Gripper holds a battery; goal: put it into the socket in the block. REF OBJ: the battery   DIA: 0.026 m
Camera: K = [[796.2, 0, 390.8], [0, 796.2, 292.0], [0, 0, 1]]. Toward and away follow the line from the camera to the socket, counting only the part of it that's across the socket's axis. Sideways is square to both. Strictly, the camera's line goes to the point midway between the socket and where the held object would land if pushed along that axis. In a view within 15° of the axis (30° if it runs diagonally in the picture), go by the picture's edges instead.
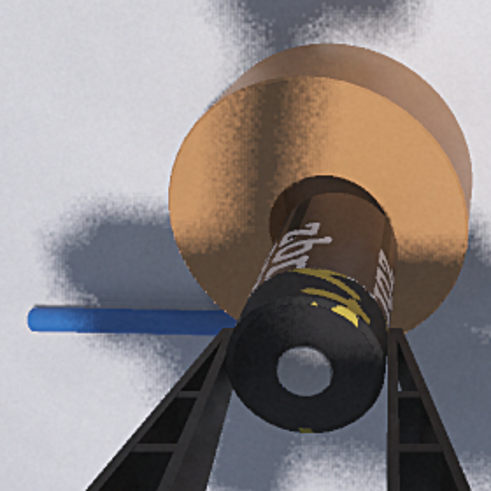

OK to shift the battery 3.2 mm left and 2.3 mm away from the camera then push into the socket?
No. Tilt the battery's tail end 7° away from the camera, pivoting on its tip. Then make that move, and push it straight in.
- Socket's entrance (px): (329, 232)
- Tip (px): (337, 248)
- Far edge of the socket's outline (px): (310, 280)
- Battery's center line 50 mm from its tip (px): (304, 368)
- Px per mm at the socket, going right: 4.4
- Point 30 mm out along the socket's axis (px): (300, 301)
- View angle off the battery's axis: 24°
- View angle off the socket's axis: 29°
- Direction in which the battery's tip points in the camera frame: [0.05, -0.44, 0.90]
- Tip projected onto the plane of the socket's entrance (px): (345, 229)
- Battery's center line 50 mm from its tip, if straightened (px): (284, 392)
